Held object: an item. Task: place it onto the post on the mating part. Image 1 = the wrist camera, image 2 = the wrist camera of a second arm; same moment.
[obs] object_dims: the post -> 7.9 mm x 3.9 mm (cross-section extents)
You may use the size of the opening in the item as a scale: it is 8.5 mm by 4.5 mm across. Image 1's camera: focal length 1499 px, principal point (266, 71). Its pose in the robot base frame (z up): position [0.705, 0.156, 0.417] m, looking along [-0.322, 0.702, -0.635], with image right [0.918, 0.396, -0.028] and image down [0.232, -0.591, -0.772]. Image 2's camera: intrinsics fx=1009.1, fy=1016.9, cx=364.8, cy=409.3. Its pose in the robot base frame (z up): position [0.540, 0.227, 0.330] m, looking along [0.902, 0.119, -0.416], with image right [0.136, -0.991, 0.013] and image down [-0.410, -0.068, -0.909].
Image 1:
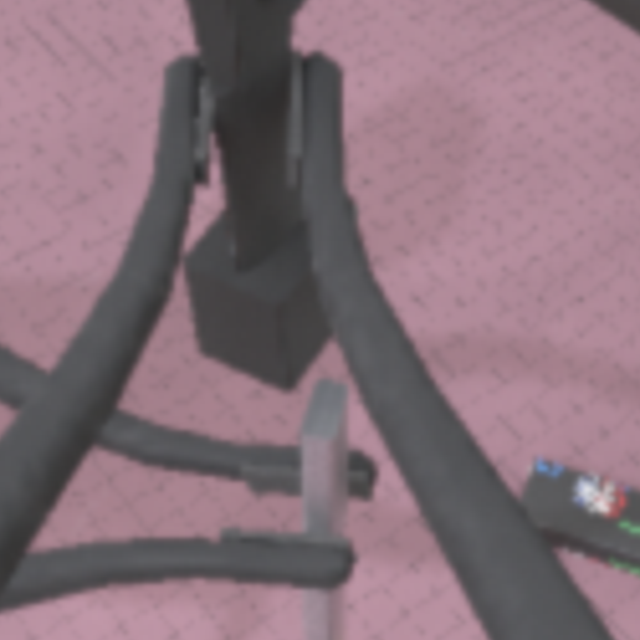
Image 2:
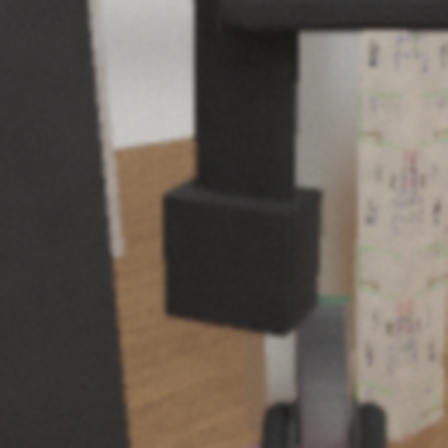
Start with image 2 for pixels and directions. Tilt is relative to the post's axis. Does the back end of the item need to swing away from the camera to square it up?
Yes
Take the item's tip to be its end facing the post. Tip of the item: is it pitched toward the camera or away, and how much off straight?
Away, 3°
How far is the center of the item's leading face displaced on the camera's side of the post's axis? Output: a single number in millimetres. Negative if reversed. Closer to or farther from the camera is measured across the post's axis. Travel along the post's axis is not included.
7
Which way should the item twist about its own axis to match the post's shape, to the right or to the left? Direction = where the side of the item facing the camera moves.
right
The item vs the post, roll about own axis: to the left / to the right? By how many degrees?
16 degrees left
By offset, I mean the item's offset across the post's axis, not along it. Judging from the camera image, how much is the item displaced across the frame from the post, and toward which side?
10 mm toward the left
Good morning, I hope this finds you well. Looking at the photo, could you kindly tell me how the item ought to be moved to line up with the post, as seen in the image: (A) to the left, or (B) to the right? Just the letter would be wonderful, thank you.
B
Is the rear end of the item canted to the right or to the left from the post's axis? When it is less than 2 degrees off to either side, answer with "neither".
right
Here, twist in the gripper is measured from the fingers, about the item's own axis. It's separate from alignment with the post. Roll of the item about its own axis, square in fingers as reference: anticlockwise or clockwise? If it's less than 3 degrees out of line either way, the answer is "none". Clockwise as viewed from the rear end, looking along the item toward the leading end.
clockwise
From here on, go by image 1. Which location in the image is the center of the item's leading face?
(281, 322)
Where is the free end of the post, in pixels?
(325, 408)
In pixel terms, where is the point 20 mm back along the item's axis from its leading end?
(266, 199)
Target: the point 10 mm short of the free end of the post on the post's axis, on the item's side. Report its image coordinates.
(325, 346)
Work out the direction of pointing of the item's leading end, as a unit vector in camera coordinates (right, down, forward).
[0.08, 0.74, 0.66]
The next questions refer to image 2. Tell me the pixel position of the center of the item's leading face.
(243, 311)
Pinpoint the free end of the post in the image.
(322, 298)
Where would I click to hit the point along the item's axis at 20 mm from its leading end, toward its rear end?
(244, 152)
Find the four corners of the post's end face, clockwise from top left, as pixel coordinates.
(294, 294), (352, 294), (351, 303), (292, 303)
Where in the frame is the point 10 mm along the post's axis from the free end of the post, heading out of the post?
(321, 225)
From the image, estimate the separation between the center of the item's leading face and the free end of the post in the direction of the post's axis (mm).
1
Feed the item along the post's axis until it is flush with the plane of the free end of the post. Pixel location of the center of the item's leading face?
(243, 317)
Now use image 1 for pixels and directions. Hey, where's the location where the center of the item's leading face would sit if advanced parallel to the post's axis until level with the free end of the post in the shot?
(281, 327)
